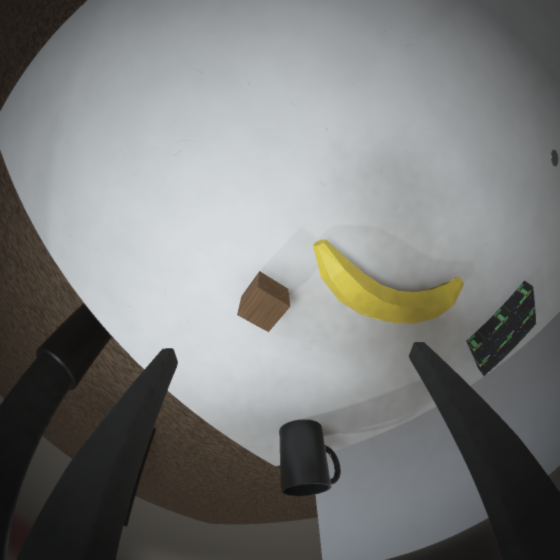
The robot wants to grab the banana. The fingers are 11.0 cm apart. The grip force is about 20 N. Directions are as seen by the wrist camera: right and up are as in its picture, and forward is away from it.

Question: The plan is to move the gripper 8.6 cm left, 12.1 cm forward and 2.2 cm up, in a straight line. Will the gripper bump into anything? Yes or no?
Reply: Yes
